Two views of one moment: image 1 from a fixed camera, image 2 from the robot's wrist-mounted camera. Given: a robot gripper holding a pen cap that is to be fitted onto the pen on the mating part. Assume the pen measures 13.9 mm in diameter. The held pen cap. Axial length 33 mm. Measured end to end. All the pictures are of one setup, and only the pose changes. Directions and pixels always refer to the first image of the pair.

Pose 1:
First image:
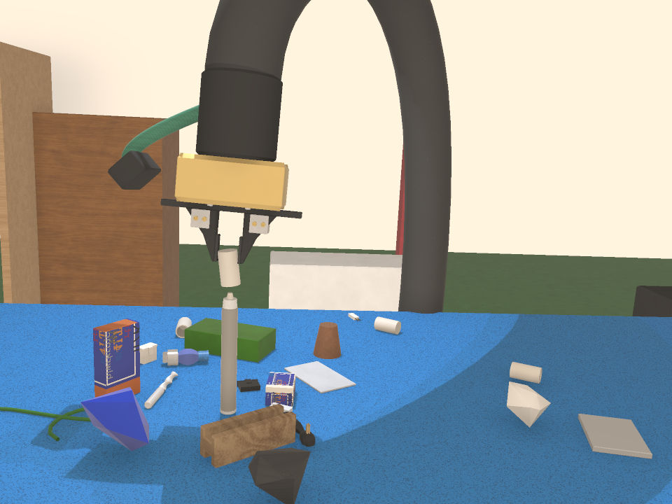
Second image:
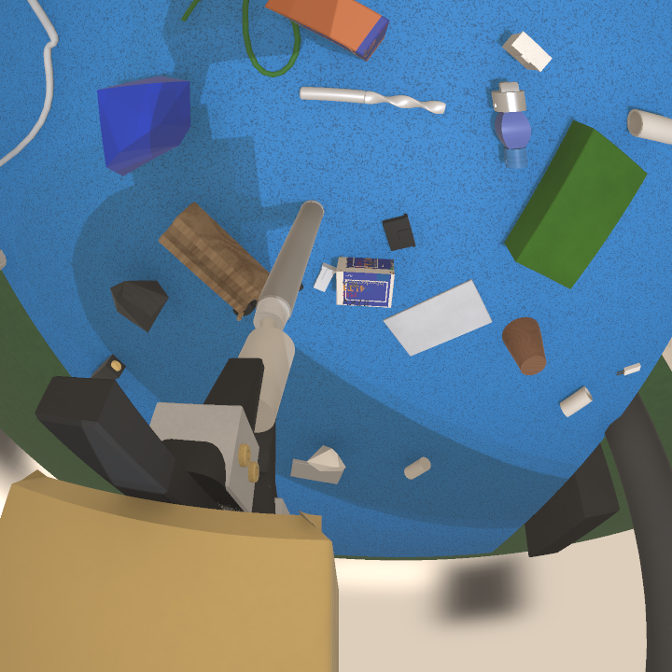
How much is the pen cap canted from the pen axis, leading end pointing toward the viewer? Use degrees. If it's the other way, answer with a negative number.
+1.3
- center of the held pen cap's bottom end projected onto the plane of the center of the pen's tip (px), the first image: (230, 291)

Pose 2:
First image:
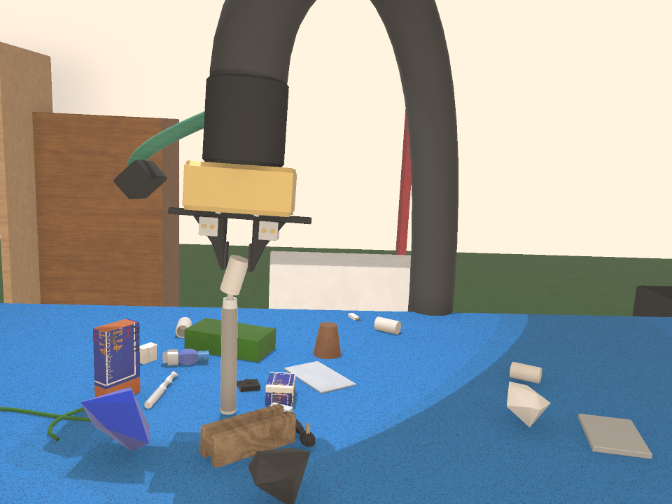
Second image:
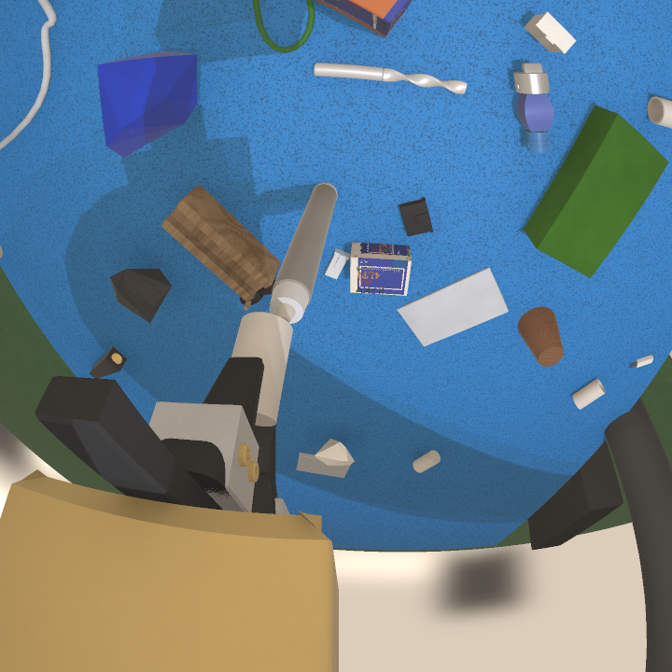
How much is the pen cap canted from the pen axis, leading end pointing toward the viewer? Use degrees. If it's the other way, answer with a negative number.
-3.6
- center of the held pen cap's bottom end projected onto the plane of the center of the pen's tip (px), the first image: (229, 294)

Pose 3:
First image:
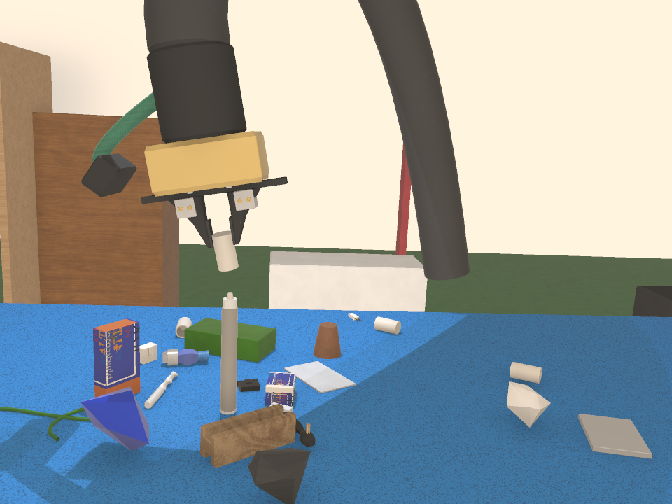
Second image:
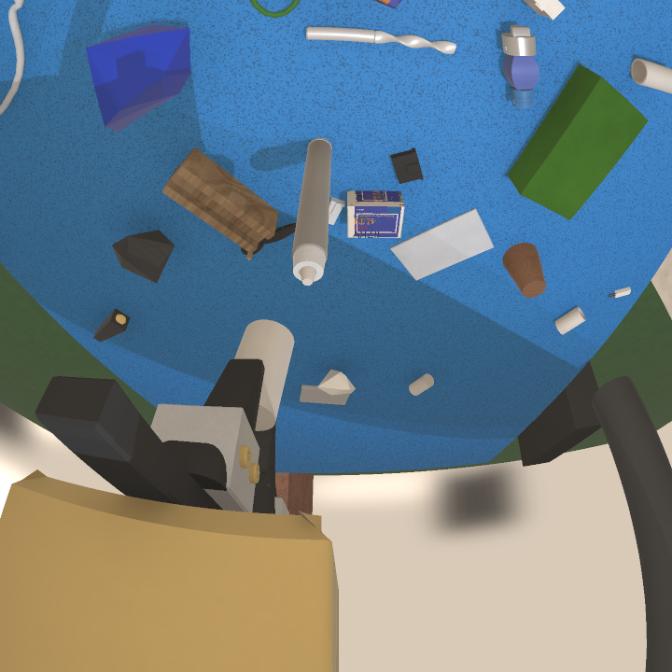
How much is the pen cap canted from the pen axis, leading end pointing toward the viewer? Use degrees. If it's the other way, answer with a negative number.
-3.2
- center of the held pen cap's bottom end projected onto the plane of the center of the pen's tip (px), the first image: (228, 296)

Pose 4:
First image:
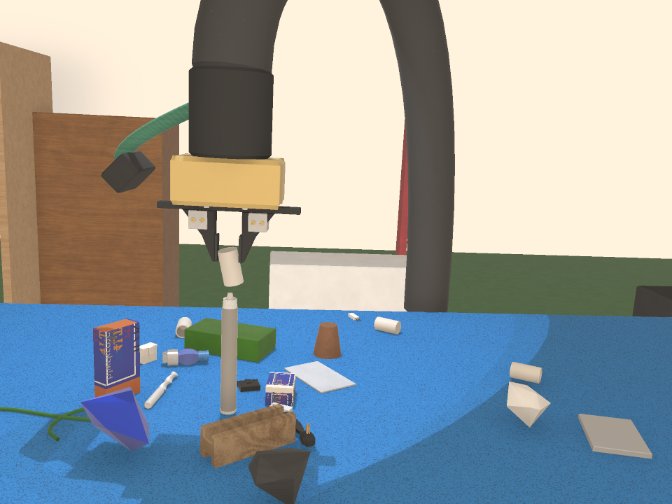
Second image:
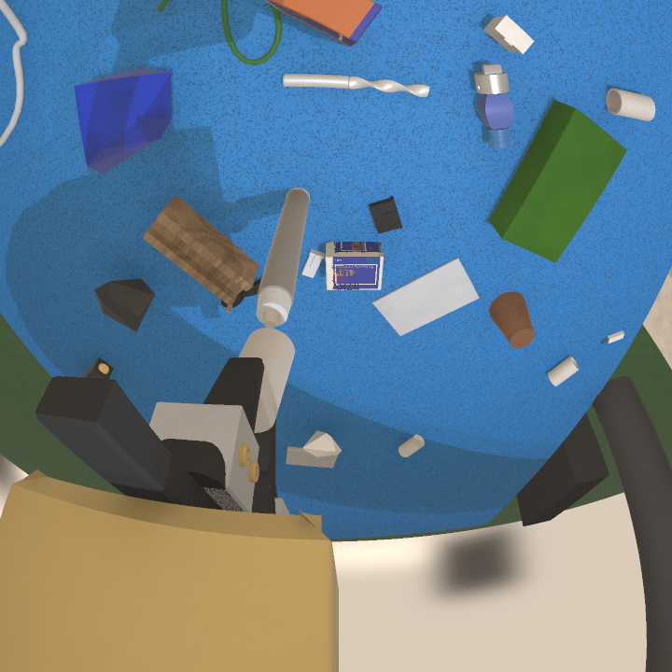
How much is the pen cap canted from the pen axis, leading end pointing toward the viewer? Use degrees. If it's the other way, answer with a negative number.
-2.9
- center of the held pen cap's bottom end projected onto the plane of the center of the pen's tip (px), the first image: (233, 292)

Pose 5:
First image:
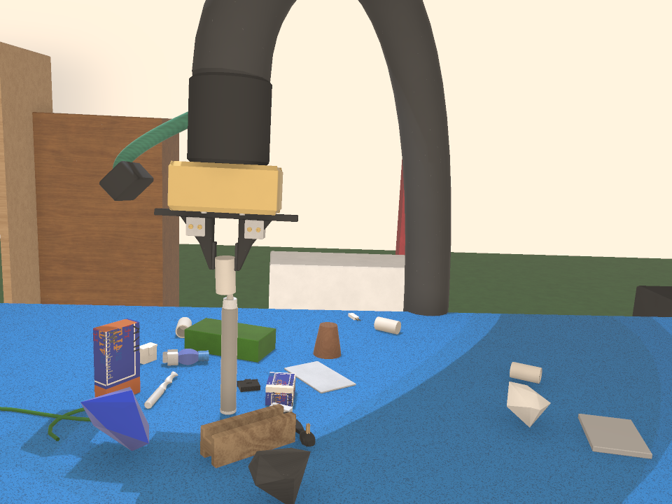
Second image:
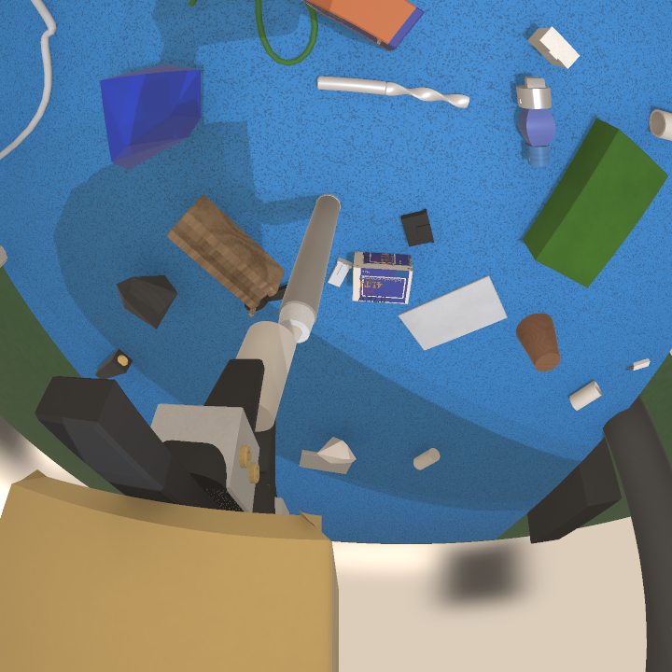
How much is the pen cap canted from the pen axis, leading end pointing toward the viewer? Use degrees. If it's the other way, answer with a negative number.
-1.3
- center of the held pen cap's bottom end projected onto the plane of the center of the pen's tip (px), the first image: (225, 294)
